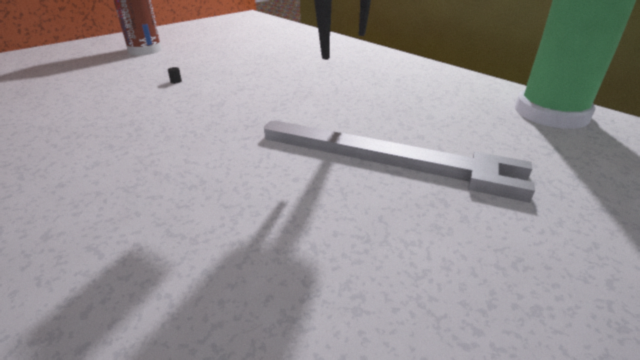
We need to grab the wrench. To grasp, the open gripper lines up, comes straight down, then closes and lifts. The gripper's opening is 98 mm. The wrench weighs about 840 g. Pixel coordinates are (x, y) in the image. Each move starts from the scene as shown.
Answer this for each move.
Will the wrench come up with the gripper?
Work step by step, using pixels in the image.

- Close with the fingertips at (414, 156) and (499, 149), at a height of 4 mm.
Way in: a finger hits the wrench at (416, 150).
Answer: No

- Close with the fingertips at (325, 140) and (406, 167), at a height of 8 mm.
Way in: a finger hits the wrench at (324, 136).
Answer: No
